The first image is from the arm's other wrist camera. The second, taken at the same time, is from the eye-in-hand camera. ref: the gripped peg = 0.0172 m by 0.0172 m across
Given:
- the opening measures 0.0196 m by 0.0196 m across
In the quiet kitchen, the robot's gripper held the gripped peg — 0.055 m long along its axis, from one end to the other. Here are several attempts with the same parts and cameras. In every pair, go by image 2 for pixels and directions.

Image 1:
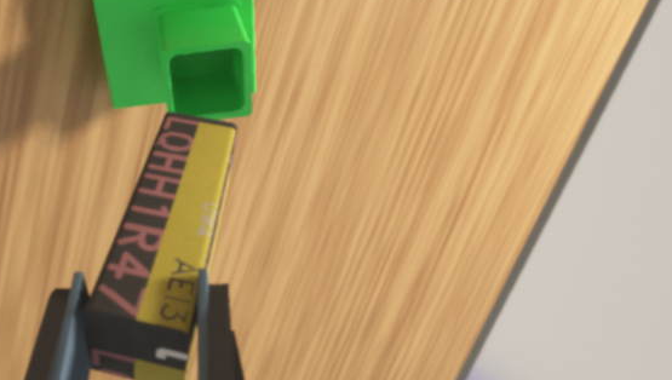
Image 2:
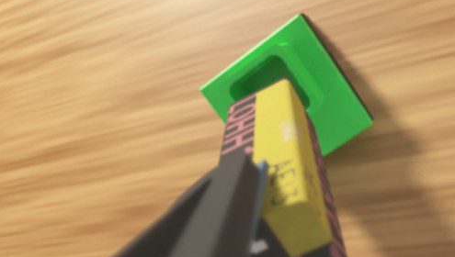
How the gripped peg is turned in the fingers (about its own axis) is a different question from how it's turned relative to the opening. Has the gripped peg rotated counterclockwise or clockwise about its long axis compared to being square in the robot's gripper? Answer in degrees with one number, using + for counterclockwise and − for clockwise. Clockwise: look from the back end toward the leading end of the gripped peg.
-9
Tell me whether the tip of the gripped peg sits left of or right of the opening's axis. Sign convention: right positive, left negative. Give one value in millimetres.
5
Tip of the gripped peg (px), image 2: (273, 119)

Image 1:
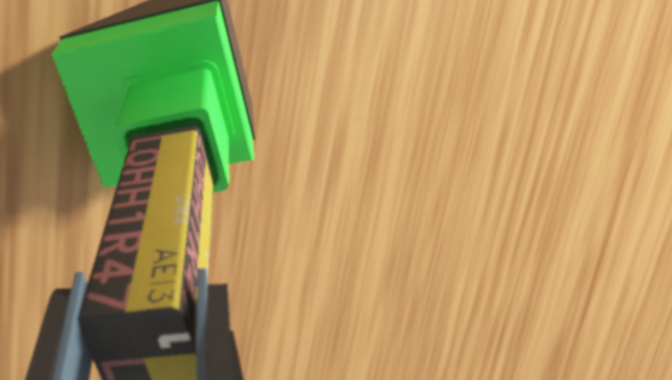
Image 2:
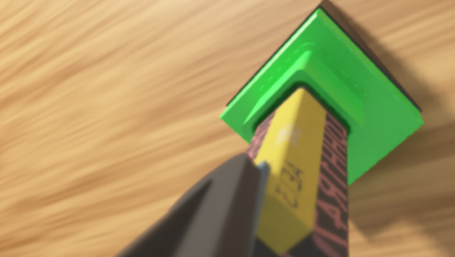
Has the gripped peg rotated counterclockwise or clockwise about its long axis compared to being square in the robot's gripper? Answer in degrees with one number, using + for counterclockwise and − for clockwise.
9
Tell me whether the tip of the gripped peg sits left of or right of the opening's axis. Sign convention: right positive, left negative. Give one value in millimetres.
0
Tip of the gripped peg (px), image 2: (302, 130)

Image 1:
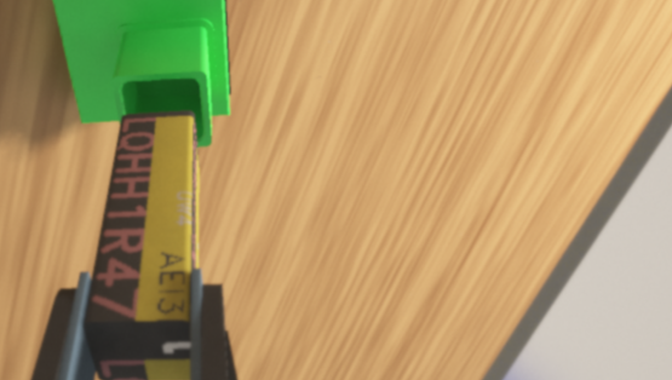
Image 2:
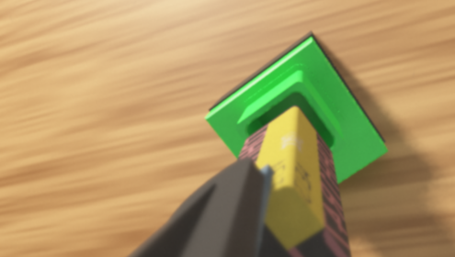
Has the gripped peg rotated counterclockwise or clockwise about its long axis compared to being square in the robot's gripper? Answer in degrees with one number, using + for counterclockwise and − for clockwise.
0
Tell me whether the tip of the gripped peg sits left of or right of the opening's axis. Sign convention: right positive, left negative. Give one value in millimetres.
0
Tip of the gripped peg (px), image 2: (289, 147)

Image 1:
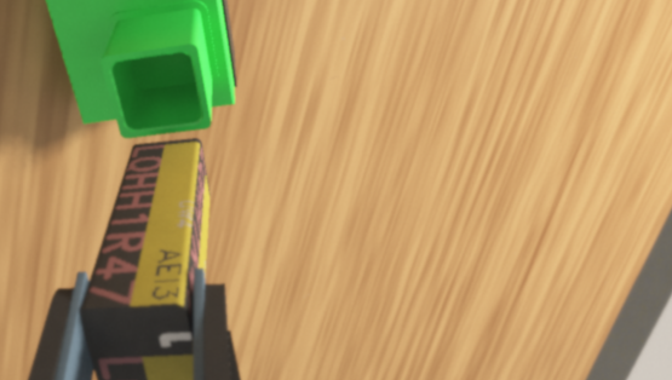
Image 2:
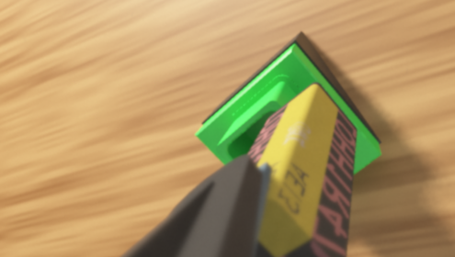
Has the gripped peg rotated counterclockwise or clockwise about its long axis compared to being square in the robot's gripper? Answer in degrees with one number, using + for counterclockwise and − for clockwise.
4
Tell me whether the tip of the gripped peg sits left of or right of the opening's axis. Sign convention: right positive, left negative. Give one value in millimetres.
9
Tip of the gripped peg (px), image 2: (312, 125)

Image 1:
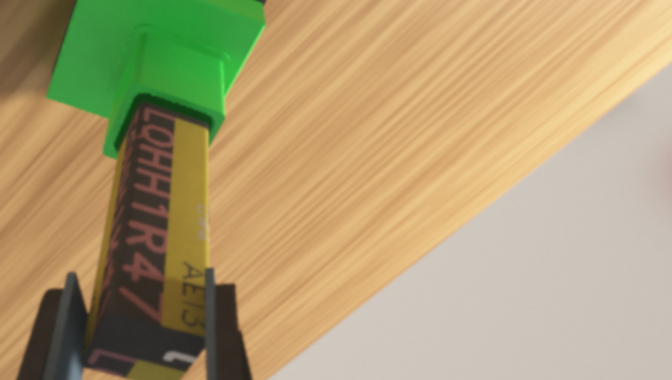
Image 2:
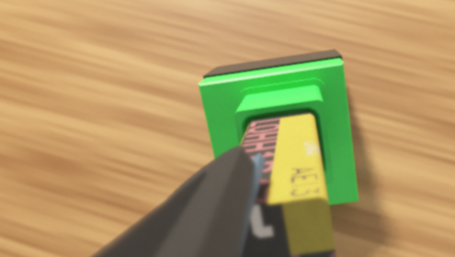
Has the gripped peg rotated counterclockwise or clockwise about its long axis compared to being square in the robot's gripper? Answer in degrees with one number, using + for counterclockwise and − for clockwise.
-27
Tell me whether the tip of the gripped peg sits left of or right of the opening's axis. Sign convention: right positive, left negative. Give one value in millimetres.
0
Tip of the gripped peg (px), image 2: (285, 148)
